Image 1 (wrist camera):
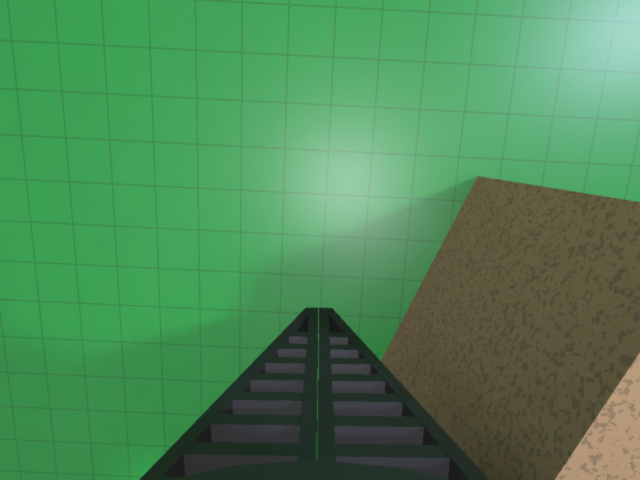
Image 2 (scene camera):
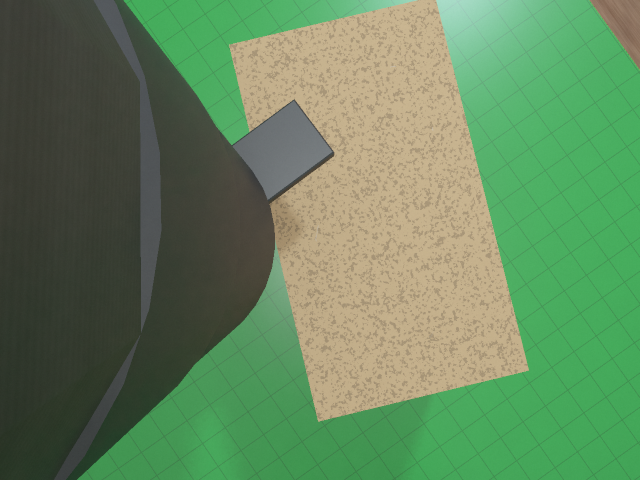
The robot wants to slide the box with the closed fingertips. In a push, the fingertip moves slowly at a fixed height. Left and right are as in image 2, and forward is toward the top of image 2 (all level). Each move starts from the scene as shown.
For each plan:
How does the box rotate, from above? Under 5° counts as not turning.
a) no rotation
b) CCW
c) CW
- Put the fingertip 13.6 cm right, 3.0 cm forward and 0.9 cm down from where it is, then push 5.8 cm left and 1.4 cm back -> a
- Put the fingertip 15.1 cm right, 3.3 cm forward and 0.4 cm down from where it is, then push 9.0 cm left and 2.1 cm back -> a
